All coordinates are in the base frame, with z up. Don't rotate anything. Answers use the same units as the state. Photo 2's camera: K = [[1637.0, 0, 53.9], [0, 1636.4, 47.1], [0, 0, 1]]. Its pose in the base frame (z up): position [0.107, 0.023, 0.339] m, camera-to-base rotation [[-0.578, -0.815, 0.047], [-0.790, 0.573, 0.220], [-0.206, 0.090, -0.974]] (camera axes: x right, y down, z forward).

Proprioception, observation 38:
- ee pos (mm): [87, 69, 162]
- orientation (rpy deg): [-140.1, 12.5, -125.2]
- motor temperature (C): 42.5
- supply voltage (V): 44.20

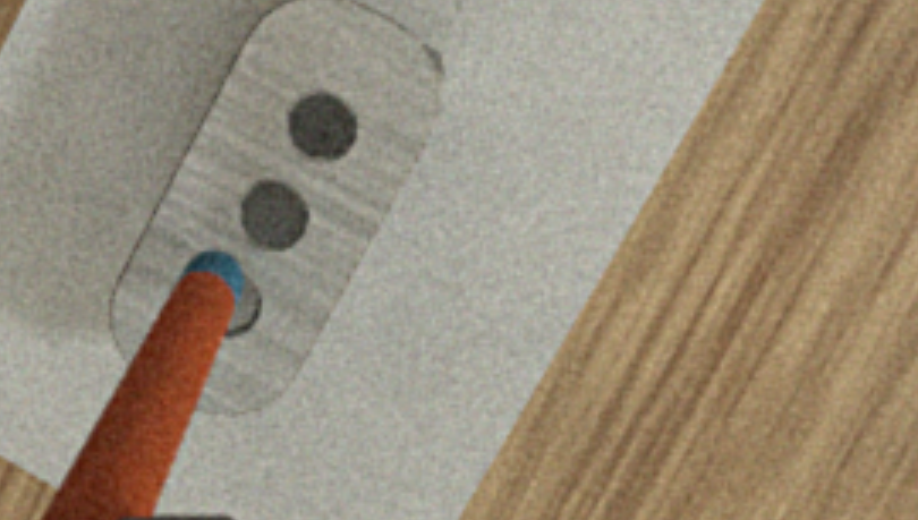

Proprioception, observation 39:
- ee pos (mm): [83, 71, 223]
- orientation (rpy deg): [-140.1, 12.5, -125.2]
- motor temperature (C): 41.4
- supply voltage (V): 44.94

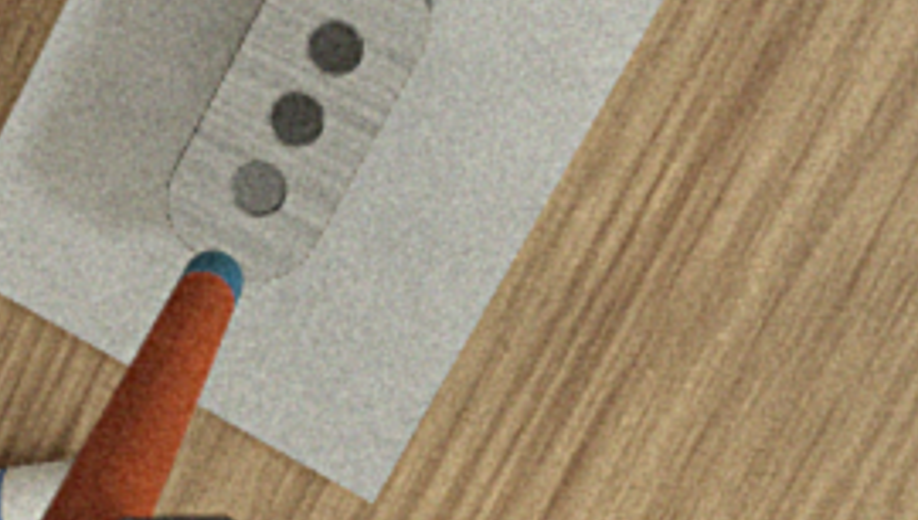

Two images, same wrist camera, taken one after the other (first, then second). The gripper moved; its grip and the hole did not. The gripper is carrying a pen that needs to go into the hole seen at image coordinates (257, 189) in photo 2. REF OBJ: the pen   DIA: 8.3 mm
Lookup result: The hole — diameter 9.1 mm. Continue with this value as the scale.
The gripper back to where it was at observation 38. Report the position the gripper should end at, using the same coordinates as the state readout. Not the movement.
[87, 69, 162]
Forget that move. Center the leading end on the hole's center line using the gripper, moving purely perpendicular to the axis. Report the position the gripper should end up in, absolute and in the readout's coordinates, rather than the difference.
[83, 71, 223]
